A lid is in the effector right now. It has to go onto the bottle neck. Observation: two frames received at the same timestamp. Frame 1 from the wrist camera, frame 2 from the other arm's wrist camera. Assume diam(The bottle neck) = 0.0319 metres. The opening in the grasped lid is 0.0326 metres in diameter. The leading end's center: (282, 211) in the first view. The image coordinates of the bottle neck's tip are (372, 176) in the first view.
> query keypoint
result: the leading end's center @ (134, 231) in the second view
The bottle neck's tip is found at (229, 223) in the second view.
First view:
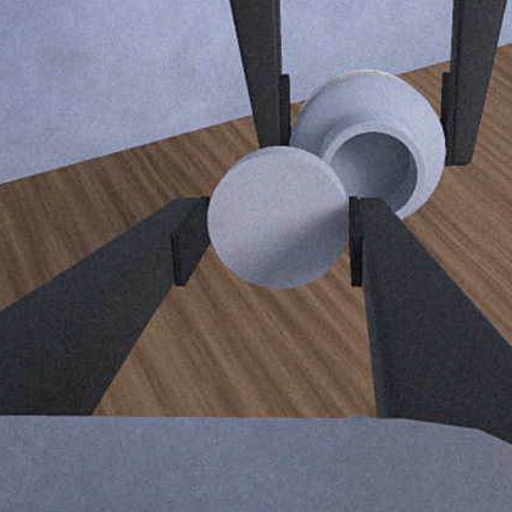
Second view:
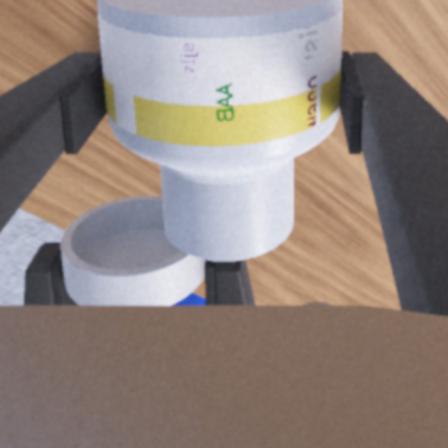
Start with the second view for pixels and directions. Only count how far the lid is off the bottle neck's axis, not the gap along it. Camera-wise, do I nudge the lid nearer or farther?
nearer
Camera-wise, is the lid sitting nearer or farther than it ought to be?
farther
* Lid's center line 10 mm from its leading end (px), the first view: (278, 222)
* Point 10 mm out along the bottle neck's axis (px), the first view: (374, 185)
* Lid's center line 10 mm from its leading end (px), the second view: (137, 263)
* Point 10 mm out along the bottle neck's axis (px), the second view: (230, 258)
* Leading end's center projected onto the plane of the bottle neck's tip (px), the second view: (132, 206)
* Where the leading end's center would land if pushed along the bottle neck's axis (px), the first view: (284, 203)
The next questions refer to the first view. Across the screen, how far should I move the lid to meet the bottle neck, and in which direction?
25 mm to the right
